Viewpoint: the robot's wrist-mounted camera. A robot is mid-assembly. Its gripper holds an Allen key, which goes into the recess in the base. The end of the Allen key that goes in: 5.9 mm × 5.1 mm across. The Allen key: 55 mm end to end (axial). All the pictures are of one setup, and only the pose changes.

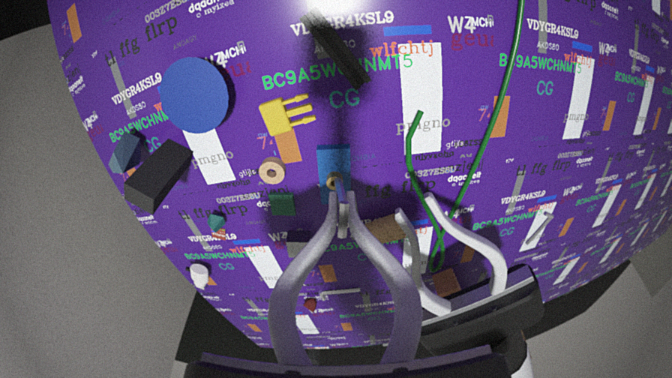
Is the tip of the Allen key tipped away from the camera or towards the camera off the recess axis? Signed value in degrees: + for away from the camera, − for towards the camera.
+18

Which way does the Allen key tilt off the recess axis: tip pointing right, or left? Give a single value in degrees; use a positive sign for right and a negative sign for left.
-3

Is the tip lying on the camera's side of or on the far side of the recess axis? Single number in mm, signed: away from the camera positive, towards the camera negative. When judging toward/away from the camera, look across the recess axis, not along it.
-3.8

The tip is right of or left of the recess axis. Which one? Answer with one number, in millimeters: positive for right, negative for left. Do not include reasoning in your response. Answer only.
+2.3

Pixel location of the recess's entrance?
(334, 183)

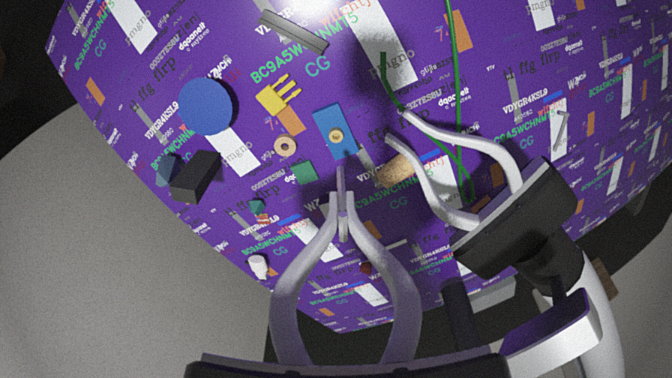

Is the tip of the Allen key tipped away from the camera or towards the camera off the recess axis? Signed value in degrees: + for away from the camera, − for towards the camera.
0

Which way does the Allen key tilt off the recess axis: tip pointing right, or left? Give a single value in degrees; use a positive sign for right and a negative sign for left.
-1

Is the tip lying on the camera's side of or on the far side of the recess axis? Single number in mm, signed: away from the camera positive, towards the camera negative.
+3.2

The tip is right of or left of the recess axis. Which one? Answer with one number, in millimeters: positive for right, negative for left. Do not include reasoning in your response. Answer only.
+2.6

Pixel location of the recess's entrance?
(336, 136)

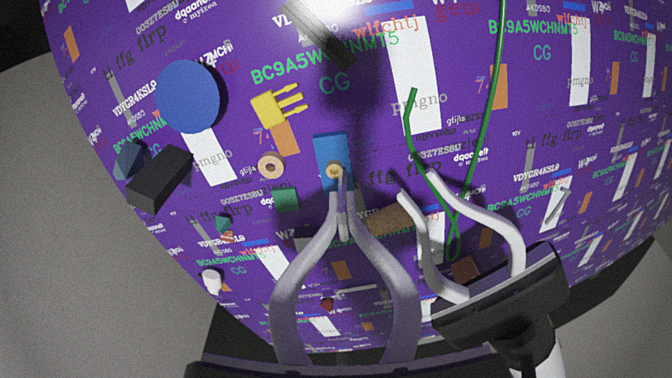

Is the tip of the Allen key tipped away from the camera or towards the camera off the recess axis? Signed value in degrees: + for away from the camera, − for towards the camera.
+5

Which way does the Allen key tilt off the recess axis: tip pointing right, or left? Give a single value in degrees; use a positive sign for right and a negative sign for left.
+2

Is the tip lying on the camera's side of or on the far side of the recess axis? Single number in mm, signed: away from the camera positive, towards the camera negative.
+0.2

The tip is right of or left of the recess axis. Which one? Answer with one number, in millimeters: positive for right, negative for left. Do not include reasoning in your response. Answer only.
+6.3

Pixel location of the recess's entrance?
(334, 171)

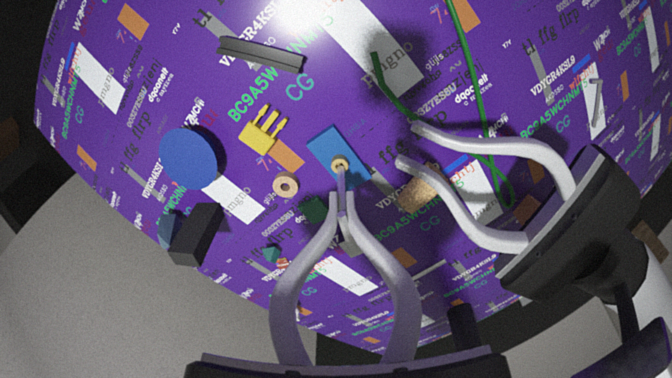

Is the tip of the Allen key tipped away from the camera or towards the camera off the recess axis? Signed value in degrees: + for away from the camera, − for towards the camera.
-2

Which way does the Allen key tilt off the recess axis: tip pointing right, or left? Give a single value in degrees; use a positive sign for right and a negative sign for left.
0

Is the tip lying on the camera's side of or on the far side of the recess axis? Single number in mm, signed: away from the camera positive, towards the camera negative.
+1.3

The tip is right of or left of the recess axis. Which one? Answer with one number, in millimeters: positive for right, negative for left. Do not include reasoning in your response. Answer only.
+0.8

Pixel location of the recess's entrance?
(339, 166)

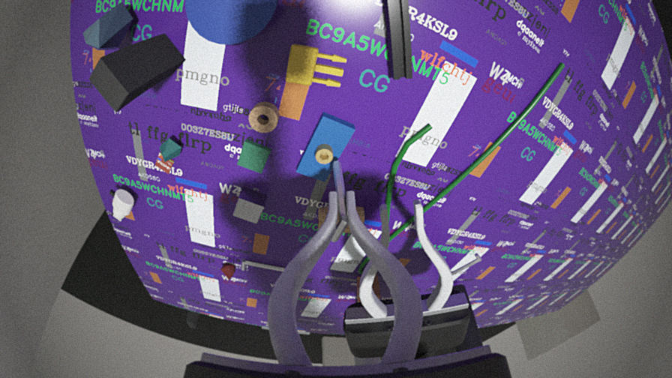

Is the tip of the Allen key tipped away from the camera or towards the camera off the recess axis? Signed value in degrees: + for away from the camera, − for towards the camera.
-5

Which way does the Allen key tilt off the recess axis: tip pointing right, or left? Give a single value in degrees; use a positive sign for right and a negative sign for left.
-3

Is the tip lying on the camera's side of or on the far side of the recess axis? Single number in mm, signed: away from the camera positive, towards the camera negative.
+4.8

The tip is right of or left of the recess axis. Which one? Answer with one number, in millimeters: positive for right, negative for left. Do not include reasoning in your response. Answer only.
+8.8

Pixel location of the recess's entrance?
(324, 157)

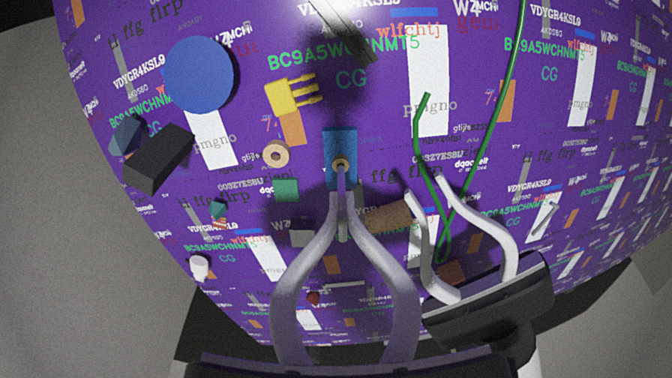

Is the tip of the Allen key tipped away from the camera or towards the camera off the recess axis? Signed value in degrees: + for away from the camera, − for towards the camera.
0

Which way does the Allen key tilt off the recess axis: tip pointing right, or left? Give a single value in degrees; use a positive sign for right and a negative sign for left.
0

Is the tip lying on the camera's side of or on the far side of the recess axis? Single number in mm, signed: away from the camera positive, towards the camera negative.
0.0

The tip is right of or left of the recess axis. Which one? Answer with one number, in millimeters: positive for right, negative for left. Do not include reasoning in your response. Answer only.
0.0

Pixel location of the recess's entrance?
(340, 166)

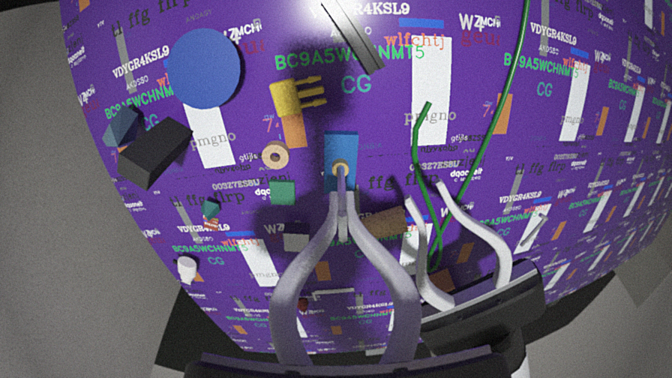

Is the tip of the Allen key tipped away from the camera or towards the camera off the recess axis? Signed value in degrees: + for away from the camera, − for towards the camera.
-2

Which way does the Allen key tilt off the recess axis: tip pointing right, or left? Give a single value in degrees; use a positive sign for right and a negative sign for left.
+2

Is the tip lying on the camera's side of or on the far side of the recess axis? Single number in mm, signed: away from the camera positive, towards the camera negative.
-2.7

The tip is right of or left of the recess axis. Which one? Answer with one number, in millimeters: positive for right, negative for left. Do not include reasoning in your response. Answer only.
+0.4

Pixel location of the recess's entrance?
(340, 170)

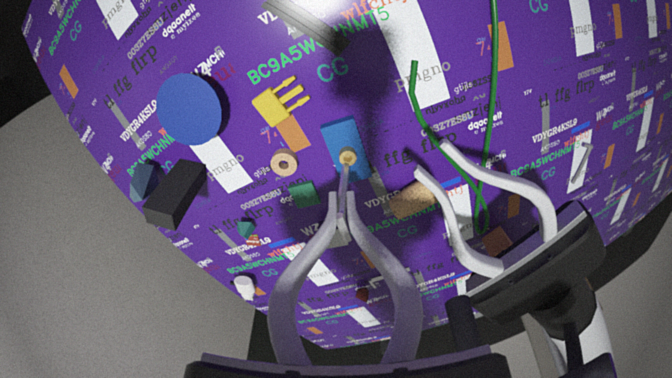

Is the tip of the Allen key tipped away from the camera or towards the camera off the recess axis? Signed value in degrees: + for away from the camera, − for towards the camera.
-2

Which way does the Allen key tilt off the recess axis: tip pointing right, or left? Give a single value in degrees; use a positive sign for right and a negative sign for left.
+6

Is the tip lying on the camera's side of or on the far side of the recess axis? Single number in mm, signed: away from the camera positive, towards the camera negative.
+5.2

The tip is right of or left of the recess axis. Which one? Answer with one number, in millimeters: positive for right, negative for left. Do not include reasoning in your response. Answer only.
-1.9

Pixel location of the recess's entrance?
(347, 158)
